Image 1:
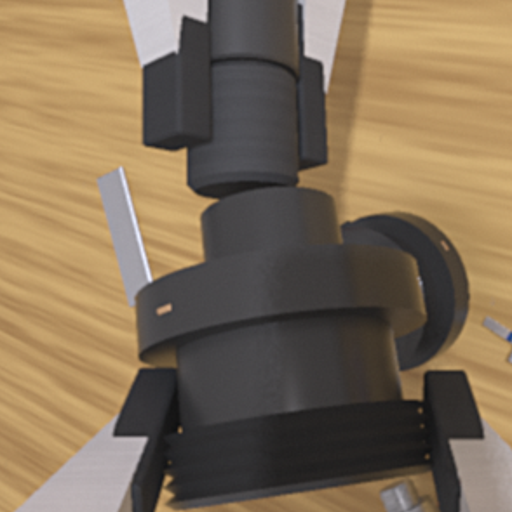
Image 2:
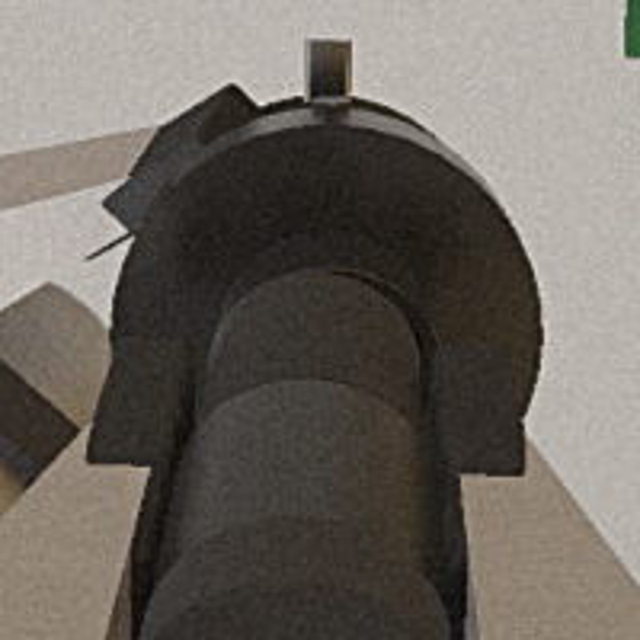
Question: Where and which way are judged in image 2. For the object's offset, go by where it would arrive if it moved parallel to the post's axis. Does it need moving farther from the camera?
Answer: No.
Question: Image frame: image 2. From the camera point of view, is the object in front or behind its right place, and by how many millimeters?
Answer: Behind, 5.7 mm
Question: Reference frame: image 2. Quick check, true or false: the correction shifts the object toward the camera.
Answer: True
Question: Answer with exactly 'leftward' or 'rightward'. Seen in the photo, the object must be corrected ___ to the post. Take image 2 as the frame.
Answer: leftward
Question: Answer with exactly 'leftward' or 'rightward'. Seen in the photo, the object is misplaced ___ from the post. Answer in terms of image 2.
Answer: rightward
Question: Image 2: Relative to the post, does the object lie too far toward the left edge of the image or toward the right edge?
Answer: It lies too far toward the right edge.
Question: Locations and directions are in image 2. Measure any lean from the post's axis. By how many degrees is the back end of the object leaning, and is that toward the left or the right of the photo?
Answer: 1.6°, toward the left.
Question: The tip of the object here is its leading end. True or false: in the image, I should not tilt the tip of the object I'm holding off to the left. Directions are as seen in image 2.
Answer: False
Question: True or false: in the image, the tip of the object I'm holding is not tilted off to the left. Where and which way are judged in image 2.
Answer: True
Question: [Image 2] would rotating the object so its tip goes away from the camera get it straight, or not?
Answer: yes
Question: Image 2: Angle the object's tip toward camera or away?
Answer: away
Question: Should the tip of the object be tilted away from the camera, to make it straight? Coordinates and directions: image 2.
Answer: Yes
